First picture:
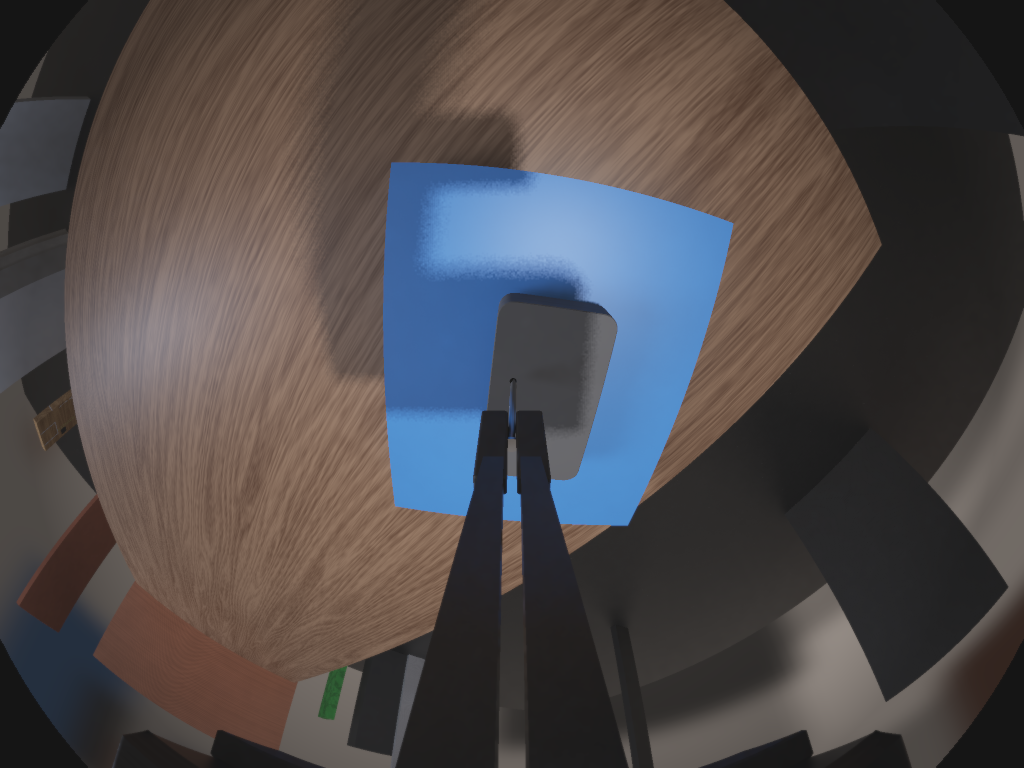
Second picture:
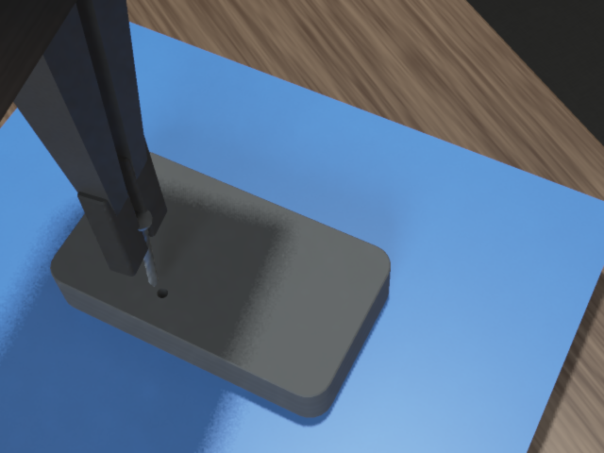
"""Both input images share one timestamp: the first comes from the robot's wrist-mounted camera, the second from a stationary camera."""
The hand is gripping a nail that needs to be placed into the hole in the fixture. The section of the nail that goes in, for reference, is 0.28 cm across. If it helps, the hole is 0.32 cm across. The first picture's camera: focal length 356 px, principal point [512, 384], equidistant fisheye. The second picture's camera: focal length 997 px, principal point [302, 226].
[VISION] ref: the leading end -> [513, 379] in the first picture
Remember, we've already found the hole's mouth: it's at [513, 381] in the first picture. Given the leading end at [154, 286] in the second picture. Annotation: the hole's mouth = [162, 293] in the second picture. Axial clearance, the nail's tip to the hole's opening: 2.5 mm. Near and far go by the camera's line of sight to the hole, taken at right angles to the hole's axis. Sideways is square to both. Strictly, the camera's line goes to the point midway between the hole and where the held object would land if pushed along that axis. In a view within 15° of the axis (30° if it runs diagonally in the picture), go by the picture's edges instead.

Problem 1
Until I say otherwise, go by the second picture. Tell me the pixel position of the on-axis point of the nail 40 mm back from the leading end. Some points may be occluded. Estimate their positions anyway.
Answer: [140, 221]
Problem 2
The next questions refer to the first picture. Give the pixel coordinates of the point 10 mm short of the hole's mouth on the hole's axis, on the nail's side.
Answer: [513, 392]
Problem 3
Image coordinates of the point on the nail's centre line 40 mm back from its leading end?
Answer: [511, 442]
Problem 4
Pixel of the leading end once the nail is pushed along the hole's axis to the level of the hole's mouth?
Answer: [513, 377]
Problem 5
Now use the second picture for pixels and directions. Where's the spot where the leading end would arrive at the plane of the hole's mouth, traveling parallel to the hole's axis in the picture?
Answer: [156, 290]
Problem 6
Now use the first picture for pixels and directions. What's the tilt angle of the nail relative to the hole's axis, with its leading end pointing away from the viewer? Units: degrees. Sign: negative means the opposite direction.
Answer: -5.8
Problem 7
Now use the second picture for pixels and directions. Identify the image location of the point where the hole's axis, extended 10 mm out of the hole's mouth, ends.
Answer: [156, 276]
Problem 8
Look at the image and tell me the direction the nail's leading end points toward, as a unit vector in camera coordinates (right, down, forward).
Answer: [-0.04, 0.46, 0.89]
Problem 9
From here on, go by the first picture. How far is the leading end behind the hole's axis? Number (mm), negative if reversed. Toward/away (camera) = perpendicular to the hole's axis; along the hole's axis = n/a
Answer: -2.1
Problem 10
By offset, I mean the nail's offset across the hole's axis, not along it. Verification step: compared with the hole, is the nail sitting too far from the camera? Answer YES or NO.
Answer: NO
